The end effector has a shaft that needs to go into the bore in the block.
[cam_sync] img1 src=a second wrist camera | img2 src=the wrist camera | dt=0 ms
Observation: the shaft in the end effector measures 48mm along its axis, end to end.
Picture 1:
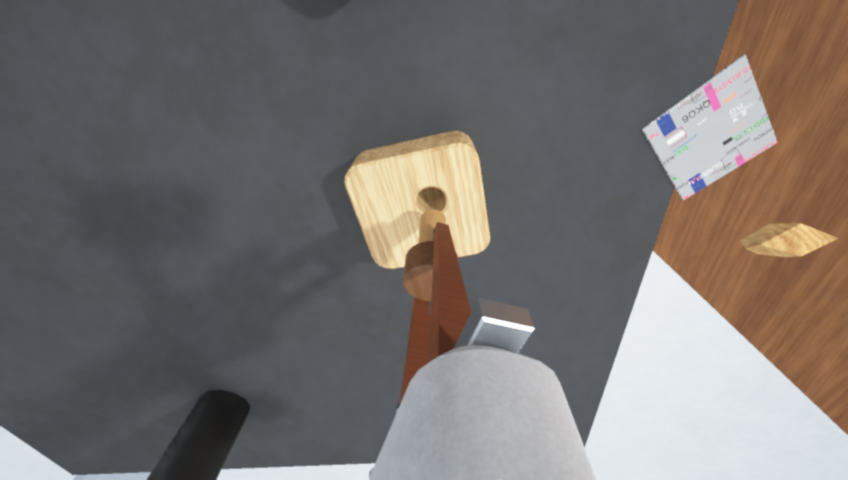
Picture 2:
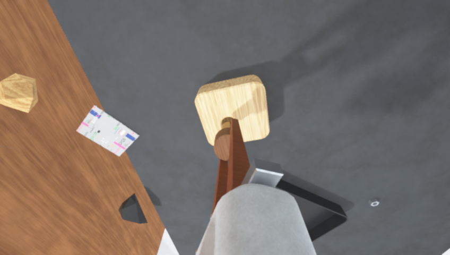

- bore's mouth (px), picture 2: (228, 124)
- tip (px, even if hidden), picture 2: (227, 127)
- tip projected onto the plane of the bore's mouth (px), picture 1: (432, 207)
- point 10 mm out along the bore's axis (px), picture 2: (228, 128)
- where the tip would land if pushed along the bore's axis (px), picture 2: (227, 121)
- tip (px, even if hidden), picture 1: (433, 217)
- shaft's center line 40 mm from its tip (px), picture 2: (228, 143)
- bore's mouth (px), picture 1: (431, 202)
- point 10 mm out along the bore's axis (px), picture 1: (431, 210)
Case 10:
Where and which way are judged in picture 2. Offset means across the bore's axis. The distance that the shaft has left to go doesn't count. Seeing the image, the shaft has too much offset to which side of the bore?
The left
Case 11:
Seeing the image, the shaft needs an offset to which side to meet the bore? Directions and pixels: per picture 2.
The right
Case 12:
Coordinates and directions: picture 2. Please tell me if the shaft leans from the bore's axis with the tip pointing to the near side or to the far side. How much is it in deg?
far side, 10.7°
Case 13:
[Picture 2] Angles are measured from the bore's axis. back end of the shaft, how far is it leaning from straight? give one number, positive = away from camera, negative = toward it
-10.7°
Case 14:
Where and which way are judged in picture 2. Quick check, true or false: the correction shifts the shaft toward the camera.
False
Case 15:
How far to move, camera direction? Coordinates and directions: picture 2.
3 mm away from the camera.
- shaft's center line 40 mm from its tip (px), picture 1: (431, 271)
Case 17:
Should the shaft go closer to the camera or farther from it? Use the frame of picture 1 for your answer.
Closer
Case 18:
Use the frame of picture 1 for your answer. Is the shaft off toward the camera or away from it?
away
